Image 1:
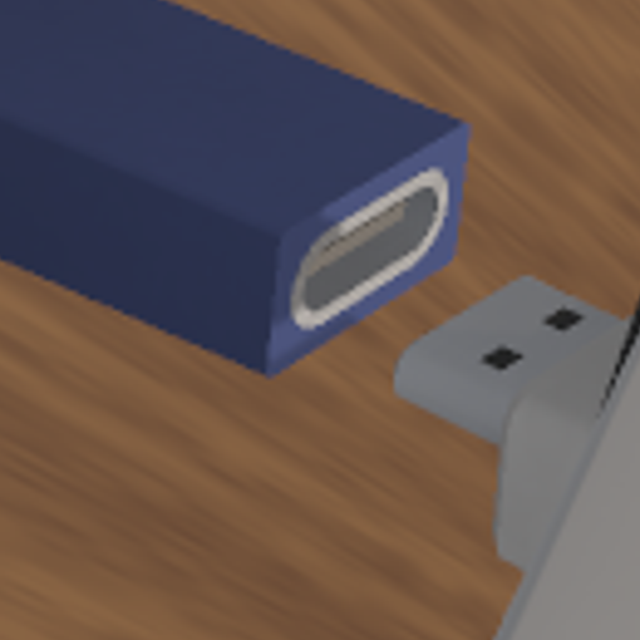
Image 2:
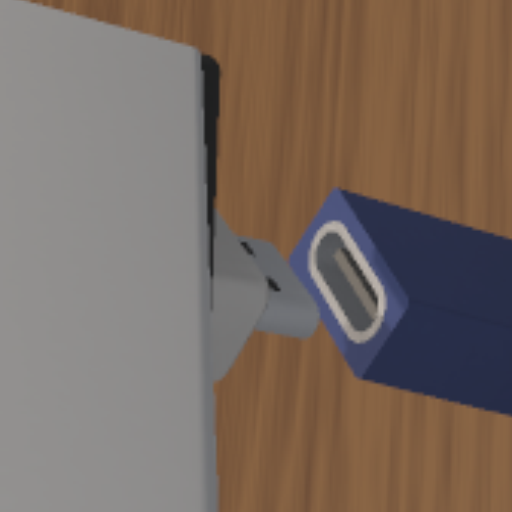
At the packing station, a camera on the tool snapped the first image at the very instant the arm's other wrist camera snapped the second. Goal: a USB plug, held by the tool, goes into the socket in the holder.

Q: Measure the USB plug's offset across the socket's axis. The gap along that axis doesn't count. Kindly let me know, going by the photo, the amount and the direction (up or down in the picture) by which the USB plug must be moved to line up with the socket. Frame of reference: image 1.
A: Up, 1.7 mm
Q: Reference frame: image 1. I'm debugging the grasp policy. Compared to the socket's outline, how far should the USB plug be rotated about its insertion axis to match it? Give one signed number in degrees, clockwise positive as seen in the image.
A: 2°
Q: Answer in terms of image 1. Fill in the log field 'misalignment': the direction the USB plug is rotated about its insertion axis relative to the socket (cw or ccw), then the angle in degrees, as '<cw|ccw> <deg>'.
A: ccw 2
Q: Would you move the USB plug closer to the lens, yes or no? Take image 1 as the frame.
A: No
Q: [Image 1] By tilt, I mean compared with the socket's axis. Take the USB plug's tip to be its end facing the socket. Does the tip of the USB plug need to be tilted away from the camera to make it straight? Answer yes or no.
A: no
